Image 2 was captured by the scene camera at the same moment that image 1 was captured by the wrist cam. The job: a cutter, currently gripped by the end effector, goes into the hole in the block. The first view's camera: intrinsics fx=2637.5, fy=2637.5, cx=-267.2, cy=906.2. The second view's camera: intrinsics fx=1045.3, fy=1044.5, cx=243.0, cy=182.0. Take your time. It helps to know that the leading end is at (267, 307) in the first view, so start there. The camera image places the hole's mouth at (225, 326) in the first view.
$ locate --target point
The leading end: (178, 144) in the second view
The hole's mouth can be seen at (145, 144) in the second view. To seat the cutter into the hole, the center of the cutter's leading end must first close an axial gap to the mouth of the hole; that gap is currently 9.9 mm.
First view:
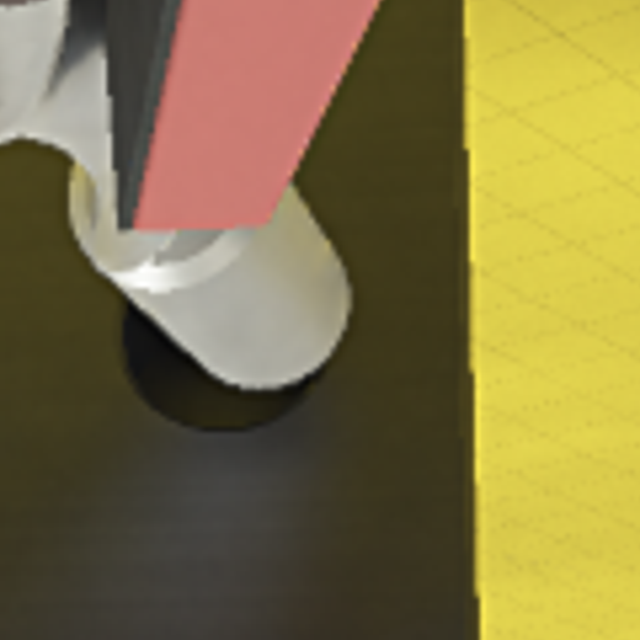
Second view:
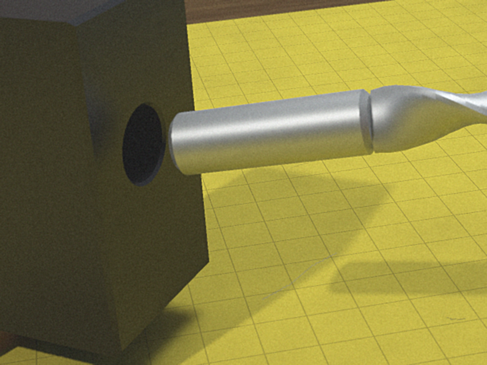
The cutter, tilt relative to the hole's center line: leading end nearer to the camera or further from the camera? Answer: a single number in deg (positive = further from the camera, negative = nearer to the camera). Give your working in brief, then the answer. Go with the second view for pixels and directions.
If it were straight, the cutter would be seen about 61° from end-on
It's seen about 68° from end-on
Its rear end leans 68 - 61 = 7° further from the camera, so its leading end points nearer to the camera
Answer: -7

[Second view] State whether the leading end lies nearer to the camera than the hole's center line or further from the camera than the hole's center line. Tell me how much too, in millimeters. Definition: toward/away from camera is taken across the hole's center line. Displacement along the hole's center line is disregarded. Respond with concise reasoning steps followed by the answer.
The second view: leading end at (178, 144), hole at (145, 144)
The first view: leading end at (267, 307), hole at (225, 326)
Let g be the gap along the axis, d the offset away from the second view's camera, and s the offset downward in the second view
s ≈ -0.8 mm
In the second view it looks 6.7 mm out along the axis: 0.86 g + 0.51 d = 6.7
In the first view it looks 3.1 mm across the axis (right is positive): -0.92 d + 0.39 s = 3.1
Solving: g = 10.0 mm, d = -3.7 mm
Answer: 3.7 mm nearer

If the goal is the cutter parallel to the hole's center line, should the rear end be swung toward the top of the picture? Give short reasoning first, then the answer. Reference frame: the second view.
Leading end at (178, 144)
50 mm back along its center line: (424, 114)
If it were straight, that would be at (417, 175)
The difference has a component of 62.2 px toward the top of the picture
At about 5.41 px/mm, that's 62.2 / 5.41 = 11.5 mm
Its rear end leans asin(11.5 / 50) = 13° that way, so its leading end points toward the bottom of the picture
Answer: no
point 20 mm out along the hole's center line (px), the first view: (230, 228)
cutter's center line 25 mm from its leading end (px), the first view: (208, 236)
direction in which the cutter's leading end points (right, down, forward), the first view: [0.35, -0.02, 0.94]
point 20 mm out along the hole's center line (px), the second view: (230, 155)
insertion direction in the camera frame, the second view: [-0.90, -0.13, 0.42]
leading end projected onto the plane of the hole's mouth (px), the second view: (136, 139)
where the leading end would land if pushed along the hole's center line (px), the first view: (263, 352)
